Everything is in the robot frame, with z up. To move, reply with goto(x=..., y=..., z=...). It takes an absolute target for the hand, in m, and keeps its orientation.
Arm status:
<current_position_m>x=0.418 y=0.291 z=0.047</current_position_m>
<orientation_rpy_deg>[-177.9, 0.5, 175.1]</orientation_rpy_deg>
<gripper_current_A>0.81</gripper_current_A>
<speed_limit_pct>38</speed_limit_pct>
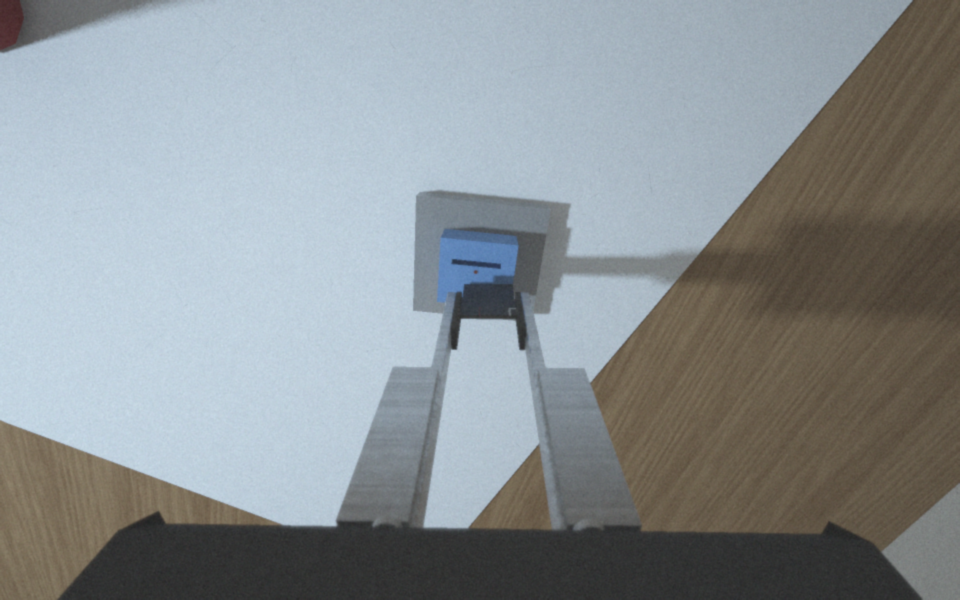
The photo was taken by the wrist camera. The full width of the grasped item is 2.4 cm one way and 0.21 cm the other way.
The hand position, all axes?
x=0.418 y=0.291 z=0.047
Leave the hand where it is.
goto(x=0.418, y=0.291, z=0.047)
